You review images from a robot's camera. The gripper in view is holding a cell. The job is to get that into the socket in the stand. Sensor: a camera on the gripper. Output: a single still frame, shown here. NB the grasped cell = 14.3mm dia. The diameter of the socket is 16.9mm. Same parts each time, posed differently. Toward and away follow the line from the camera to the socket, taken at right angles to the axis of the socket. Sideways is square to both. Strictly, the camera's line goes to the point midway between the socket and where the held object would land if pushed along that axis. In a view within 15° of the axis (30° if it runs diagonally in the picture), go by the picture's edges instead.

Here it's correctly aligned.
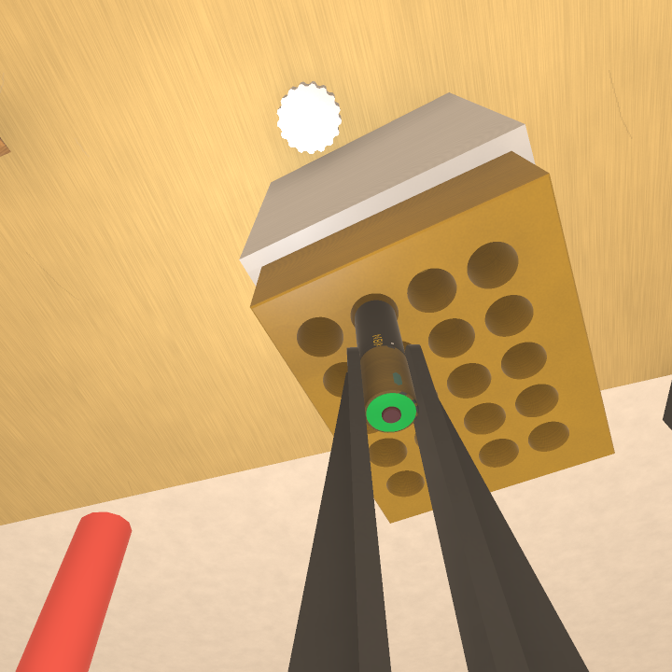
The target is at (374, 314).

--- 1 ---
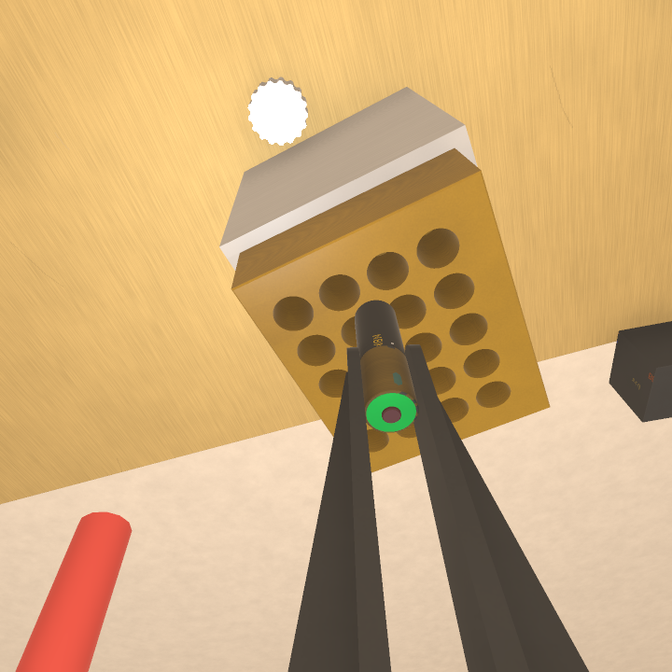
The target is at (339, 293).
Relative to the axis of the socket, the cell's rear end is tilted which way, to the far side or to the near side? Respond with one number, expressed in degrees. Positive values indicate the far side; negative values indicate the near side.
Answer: -3

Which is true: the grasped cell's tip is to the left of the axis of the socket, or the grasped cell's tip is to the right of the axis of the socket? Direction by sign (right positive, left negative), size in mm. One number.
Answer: +11.1

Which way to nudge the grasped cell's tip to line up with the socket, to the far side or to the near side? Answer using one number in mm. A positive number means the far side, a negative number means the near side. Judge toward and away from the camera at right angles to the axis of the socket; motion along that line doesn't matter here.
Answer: +4.8
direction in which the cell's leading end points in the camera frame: [-0.01, -0.52, 0.85]

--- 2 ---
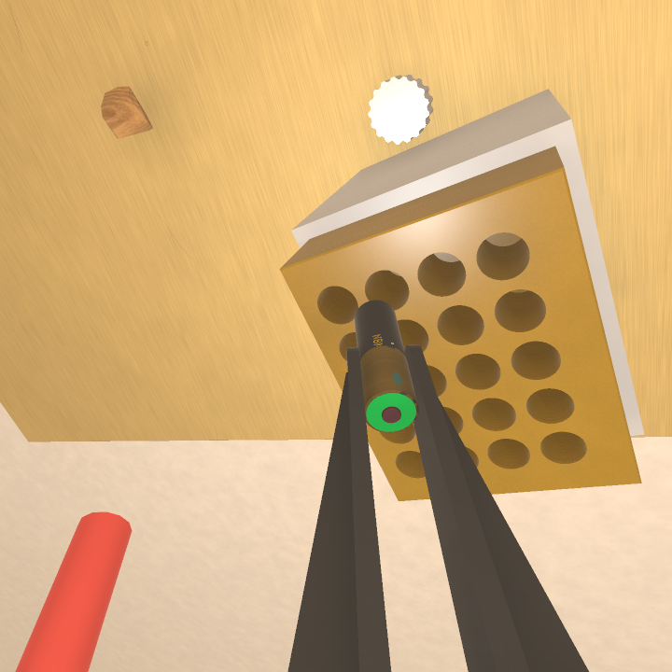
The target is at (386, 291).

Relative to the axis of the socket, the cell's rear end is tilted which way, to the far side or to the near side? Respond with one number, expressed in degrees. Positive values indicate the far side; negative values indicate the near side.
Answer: -7

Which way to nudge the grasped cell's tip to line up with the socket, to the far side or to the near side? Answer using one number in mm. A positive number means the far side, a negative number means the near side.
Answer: -2.0
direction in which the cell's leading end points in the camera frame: [-0.01, -0.52, 0.85]

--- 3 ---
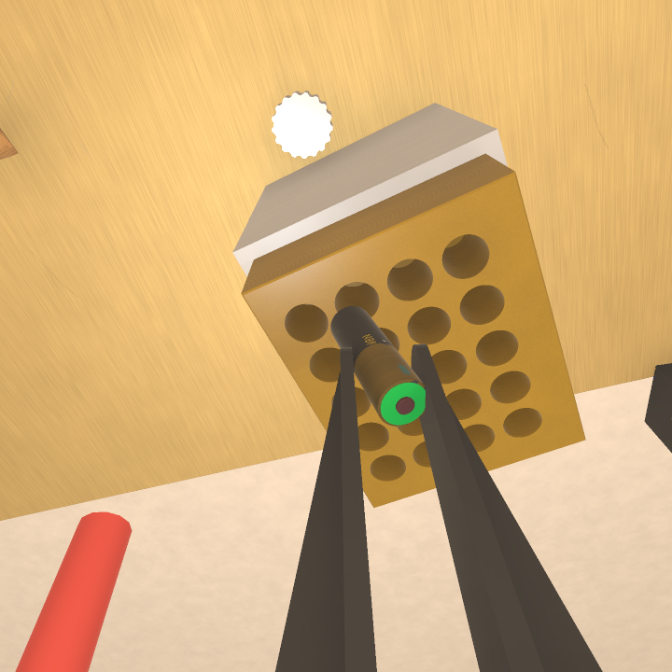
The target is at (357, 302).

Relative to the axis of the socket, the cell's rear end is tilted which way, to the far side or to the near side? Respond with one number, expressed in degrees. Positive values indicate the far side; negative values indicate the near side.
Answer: -2

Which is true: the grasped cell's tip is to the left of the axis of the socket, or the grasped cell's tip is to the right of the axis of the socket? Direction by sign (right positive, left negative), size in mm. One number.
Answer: -3.2

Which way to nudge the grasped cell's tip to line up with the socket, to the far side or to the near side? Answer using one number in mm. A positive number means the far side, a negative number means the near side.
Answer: -0.1
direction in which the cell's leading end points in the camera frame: [-0.25, -0.43, 0.87]

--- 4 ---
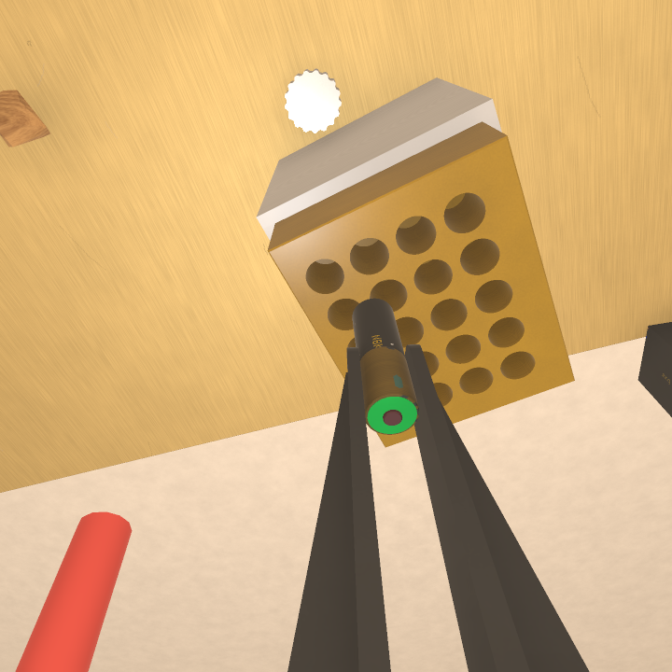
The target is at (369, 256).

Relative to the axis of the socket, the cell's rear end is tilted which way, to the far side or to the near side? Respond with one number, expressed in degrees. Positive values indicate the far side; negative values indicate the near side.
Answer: +2

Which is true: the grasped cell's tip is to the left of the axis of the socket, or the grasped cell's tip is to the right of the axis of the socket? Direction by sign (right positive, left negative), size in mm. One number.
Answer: -2.6

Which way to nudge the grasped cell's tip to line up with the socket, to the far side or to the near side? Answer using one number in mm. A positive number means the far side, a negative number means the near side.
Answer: -1.5
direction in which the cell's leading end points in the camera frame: [-0.04, -0.55, 0.83]

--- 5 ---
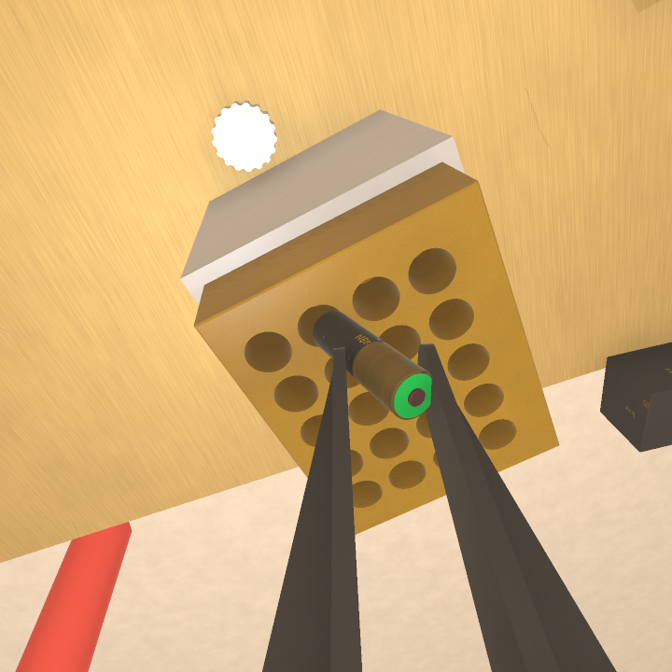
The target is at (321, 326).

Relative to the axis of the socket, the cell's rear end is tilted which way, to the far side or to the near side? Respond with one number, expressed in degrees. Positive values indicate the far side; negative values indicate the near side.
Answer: -2

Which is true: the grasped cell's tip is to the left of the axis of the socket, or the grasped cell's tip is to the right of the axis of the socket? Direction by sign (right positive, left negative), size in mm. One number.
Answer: +2.9
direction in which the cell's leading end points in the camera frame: [-0.44, -0.35, 0.82]

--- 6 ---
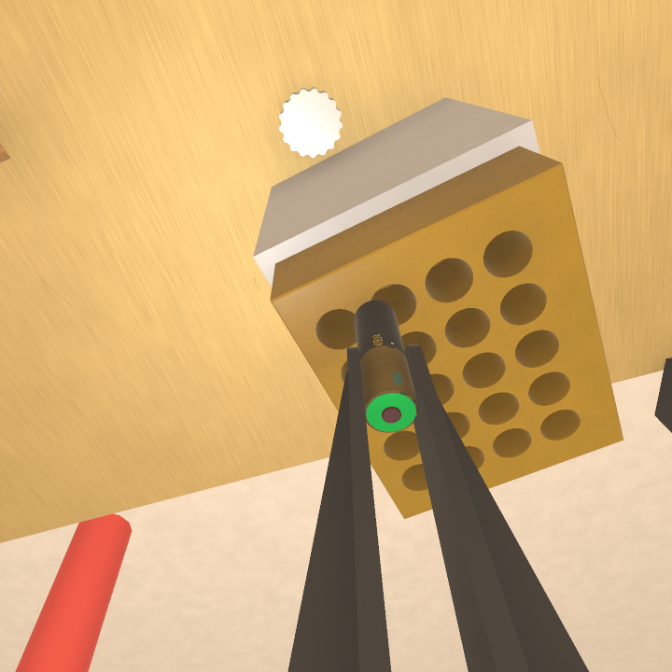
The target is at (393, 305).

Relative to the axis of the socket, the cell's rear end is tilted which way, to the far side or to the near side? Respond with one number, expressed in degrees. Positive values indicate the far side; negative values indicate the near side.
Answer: +1

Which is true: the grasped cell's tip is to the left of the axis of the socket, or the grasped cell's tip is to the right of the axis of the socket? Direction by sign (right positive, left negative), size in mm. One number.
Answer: -7.3
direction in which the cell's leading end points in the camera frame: [-0.01, -0.52, 0.85]

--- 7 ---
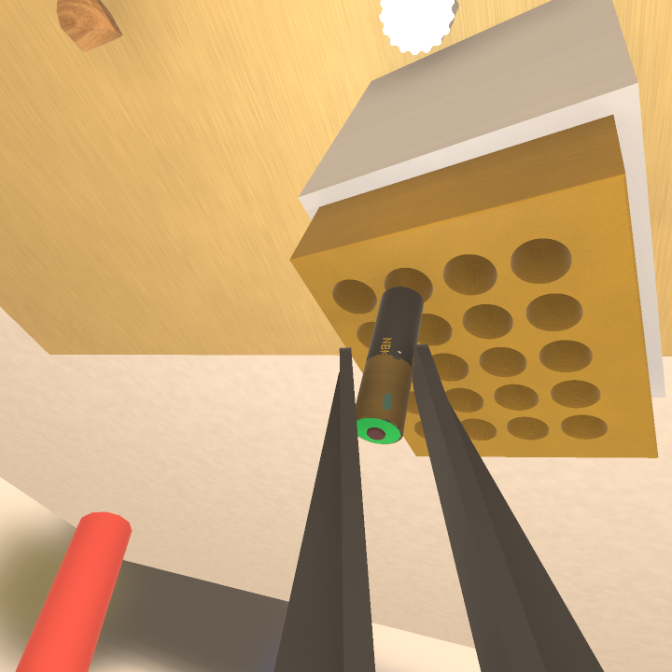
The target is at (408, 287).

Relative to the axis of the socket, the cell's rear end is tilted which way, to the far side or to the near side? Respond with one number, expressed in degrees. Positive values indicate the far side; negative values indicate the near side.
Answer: +1

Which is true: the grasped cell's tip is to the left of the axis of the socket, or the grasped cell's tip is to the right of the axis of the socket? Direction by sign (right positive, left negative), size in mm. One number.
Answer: -0.5

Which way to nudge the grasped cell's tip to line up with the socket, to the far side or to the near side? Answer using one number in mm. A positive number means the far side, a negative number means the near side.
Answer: -0.5
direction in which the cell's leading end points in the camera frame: [0.23, -0.75, 0.63]
